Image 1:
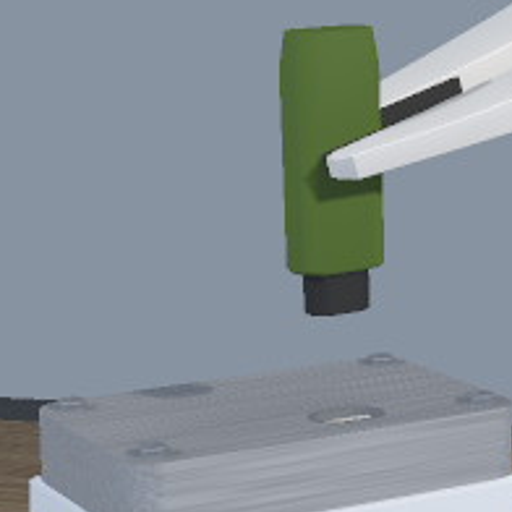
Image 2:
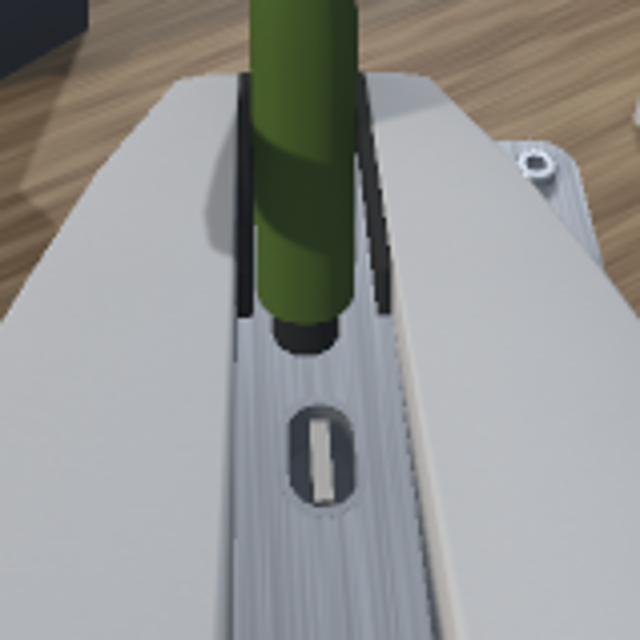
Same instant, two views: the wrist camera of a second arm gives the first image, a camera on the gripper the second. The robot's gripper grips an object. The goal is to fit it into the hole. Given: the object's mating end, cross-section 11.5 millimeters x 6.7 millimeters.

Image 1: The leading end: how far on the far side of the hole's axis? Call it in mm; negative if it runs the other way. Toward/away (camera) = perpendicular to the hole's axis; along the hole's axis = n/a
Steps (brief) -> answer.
Image 1: leading end at x=337, y=310, hole at x=346, y=414
Image 2: leading end at x=304, y=310, hole at x=321, y=454
Let g be the gap along the axis, d the offset away from image 1's camera, and s the offset to the right in image 1
s ≈ -1.5 mm
In image 1 it looks 17.5 mm out along the axis: 0.97 g + 0.26 d = 17.5
In image 2 it looks -2.0 mm across the axis (right is positive): 0.9 d - 0.43 s = -2.0
Solving: g = 18.8 mm, d = -2.9 mm
Final answer: -2.9

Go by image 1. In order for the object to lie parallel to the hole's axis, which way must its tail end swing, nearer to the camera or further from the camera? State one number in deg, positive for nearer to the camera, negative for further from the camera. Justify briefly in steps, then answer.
If it were straight, the object would be seen about 78° from end-on
It's seen about 76° from end-on
Its tail end leans 78 - 76 = 2° nearer to the camera, so its leading end points further from the camera
Final answer: -2

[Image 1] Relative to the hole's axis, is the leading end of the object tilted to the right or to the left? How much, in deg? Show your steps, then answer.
Leading end at x=337, y=310
30 mm back along its center line: x=331, y=132
If it were straight, that would be at x=335, y=131
The difference has a component of 4.3 px to the left
At about 6.1 px/mm, that's 4.3 / 6.1 = 0.7 mm
Its tail end leans asin(0.7 / 30) = 1° that way, so its leading end points to the right
Final answer: Right, 1 degree
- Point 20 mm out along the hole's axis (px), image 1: x=345, y=300
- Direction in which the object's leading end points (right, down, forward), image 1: [0.03, 0.97, 0.23]
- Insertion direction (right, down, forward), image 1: [0.01, 0.98, 0.20]
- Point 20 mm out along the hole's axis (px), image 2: x=324, y=326
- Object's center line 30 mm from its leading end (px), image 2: x=302, y=81
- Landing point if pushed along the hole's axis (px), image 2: x=302, y=431
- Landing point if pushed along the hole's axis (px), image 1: x=338, y=419

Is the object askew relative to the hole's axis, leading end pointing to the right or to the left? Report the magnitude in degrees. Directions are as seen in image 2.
Right, 1 degree

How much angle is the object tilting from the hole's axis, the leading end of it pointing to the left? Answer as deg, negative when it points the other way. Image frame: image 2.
-1
